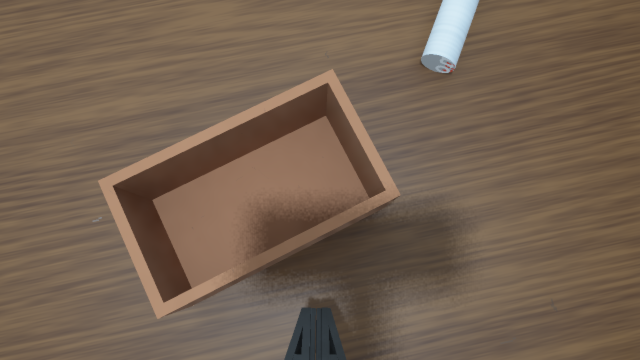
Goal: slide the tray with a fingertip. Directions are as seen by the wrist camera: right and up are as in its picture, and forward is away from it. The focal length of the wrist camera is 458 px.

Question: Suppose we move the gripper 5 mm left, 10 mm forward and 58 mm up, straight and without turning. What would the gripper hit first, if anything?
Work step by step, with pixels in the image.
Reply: Path of the gripper's tip: (315, 321) to (304, 160)
Height above the table: 35 mm to 35 mm
After 22 mm, a finger hits the tray at (298, 246).
Answer: The tray

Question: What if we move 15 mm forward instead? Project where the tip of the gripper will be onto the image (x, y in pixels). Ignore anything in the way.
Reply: (316, 309)

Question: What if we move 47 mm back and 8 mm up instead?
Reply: (314, 346)

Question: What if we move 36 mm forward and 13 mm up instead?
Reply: (316, 266)
